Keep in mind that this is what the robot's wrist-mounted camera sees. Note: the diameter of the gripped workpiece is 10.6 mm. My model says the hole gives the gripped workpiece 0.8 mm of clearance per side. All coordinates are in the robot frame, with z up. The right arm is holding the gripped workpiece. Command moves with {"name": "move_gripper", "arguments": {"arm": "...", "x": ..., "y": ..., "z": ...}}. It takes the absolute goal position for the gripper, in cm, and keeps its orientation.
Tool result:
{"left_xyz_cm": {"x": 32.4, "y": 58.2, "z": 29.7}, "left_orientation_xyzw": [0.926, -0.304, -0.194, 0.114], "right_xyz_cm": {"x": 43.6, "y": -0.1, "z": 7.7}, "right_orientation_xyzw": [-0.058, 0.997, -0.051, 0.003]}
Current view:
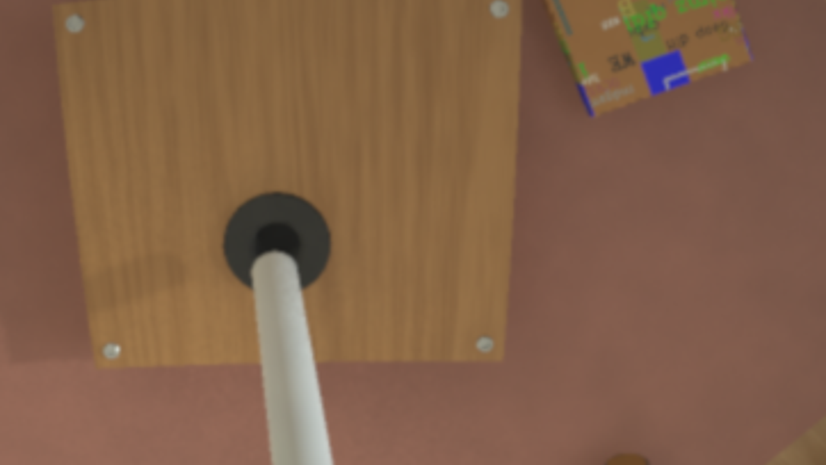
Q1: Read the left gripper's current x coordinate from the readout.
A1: 32.4 cm
